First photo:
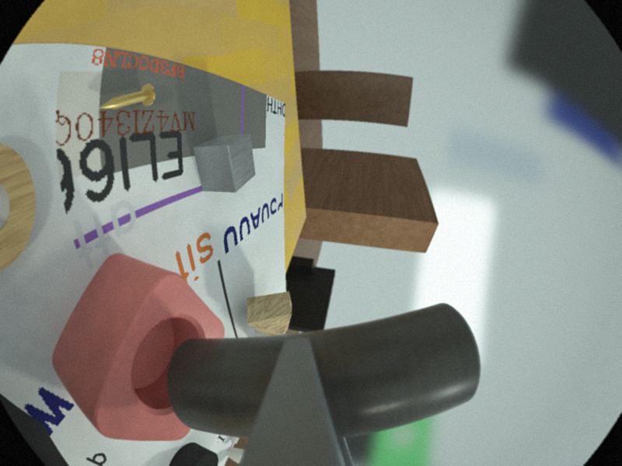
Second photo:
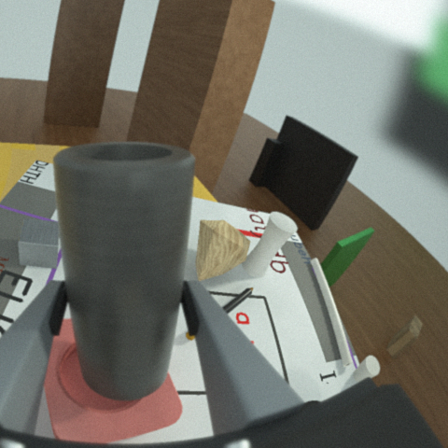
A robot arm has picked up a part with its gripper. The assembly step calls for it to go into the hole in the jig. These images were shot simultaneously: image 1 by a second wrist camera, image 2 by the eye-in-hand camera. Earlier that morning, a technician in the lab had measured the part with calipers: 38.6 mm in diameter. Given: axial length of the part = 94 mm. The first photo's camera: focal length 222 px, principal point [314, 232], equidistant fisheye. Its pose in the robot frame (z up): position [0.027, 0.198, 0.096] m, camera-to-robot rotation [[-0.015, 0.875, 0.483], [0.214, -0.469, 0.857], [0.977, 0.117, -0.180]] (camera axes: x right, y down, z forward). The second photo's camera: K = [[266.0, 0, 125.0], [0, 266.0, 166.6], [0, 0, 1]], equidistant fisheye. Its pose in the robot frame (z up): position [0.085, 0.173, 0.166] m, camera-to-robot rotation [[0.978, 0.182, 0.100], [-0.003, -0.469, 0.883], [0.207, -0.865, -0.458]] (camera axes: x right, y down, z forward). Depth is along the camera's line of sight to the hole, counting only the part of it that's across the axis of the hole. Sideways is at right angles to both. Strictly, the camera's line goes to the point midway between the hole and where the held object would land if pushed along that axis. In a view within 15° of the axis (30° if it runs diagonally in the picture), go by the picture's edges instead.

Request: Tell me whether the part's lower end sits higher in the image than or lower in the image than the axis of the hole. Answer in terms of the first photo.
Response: lower
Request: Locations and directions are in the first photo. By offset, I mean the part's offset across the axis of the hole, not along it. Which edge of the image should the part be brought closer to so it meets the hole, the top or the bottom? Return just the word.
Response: top
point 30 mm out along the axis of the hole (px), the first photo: [242, 398]
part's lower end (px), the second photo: [124, 365]
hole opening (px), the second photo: [104, 369]
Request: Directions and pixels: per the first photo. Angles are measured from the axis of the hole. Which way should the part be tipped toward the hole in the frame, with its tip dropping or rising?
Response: rising
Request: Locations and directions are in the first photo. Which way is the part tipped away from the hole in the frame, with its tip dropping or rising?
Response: dropping
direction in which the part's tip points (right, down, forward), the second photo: [0.00, 0.97, 0.23]
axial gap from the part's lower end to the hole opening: 9.1 mm
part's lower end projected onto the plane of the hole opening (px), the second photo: [120, 370]
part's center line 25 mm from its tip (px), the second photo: [124, 330]
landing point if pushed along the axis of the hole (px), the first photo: [183, 375]
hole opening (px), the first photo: [175, 367]
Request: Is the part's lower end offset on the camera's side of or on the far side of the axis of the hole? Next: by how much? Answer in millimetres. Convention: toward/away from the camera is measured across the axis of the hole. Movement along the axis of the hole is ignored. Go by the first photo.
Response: far side, 7.4 mm
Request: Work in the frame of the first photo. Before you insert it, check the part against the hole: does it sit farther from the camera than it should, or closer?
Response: Farther
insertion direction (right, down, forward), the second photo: [-0.21, 0.86, 0.46]
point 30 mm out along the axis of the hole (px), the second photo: [116, 347]
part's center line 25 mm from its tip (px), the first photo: [258, 388]
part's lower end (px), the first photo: [200, 384]
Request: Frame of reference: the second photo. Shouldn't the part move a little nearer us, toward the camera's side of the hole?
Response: Yes
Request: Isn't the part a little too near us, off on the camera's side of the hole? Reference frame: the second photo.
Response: No
